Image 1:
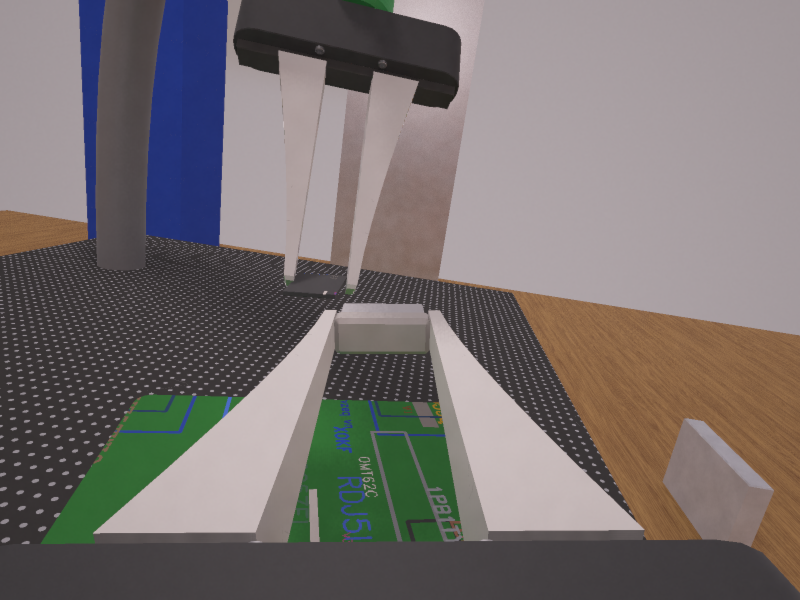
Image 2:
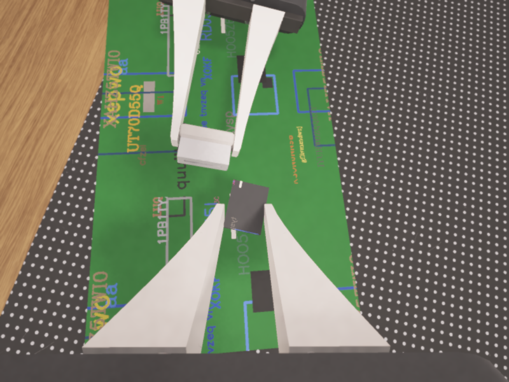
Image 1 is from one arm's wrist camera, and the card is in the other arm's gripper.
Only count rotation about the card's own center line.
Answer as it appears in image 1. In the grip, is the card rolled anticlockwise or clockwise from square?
Anticlockwise
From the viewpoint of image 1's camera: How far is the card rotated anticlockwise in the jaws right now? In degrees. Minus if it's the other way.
8
